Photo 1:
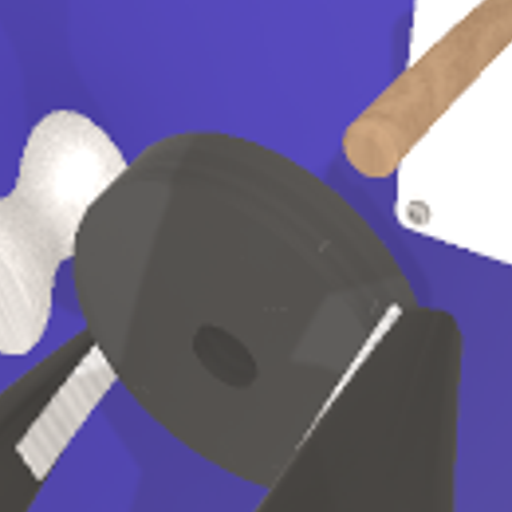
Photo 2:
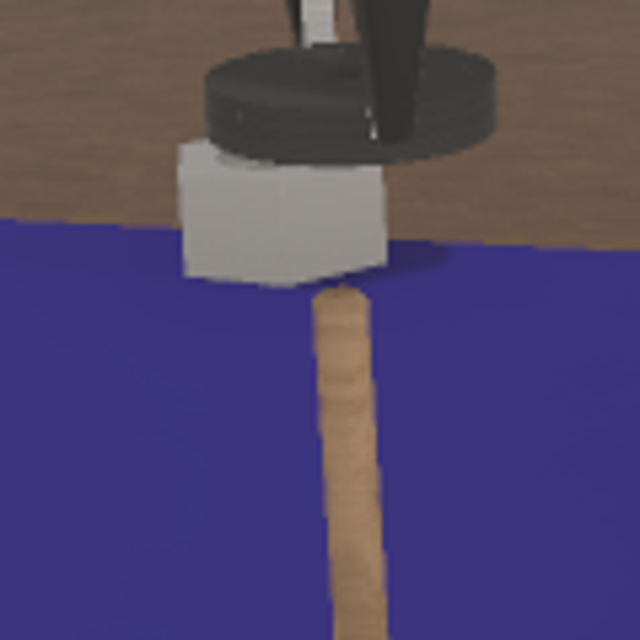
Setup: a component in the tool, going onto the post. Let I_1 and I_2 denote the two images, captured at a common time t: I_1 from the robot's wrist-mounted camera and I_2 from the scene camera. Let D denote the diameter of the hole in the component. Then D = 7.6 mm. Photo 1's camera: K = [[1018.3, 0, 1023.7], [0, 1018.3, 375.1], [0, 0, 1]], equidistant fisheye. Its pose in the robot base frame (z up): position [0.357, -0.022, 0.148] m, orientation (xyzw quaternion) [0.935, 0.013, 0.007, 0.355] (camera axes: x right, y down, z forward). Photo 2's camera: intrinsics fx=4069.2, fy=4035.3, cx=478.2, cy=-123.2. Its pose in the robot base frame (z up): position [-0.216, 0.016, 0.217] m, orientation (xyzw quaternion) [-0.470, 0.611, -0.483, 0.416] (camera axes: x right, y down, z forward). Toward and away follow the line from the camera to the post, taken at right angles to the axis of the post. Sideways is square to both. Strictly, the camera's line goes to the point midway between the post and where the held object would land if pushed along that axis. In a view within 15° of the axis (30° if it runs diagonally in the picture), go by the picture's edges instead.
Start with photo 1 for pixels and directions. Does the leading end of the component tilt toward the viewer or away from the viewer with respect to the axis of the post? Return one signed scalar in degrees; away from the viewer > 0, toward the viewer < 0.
-1

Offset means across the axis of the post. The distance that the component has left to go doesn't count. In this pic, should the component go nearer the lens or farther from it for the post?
Nearer

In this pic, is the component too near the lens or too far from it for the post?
Too far
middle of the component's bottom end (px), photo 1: (263, 302)
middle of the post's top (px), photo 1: (365, 154)
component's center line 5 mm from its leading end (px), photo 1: (238, 337)
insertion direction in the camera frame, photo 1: [0.00, -0.66, 0.75]
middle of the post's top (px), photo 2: (339, 292)
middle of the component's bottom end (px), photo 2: (351, 130)
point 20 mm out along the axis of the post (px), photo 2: (329, 144)
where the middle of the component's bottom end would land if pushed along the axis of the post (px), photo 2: (362, 291)
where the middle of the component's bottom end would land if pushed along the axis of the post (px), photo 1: (366, 177)

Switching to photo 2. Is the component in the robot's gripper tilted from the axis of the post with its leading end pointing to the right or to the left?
left

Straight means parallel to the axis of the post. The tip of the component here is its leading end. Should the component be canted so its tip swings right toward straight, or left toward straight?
Right
